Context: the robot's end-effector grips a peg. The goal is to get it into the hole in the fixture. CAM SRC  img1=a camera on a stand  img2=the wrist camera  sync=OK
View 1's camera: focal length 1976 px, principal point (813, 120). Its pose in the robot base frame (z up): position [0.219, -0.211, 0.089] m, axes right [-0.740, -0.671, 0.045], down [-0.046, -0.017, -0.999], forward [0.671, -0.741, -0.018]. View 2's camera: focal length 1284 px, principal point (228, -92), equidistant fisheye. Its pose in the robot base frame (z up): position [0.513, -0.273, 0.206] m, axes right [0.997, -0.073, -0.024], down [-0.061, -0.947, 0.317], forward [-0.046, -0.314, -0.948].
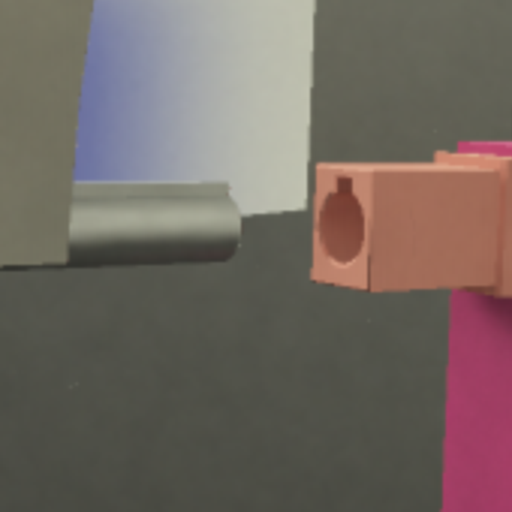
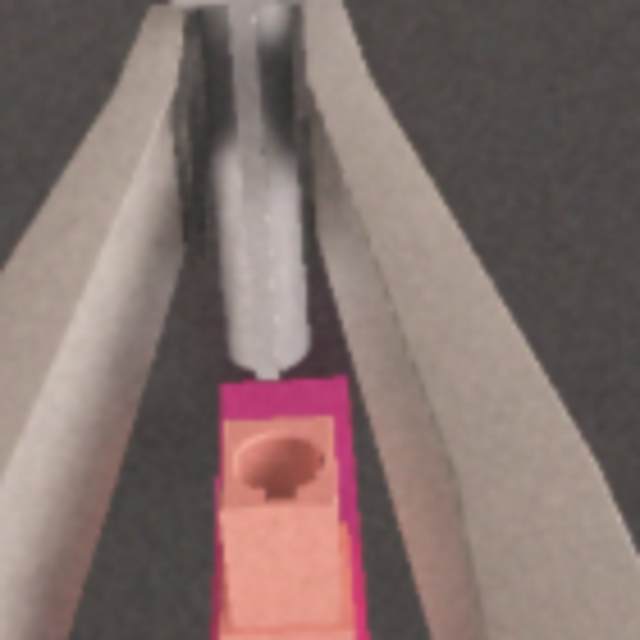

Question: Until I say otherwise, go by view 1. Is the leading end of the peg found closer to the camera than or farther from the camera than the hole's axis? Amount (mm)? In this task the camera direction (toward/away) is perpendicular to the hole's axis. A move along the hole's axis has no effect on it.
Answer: closer, 0.2 mm
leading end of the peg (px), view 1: (225, 227)
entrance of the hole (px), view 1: (341, 227)
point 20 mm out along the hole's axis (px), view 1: (238, 229)
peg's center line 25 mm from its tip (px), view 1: (81, 231)
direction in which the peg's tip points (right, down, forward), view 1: [0.67, 0.02, 0.74]
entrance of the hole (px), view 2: (278, 461)
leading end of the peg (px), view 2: (268, 349)
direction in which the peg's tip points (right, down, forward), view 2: [0.07, 0.95, 0.31]
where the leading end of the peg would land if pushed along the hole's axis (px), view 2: (276, 463)
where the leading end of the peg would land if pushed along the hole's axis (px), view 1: (341, 224)
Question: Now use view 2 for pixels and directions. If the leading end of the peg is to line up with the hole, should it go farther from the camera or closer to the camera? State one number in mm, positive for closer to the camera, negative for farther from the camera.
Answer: -0.5
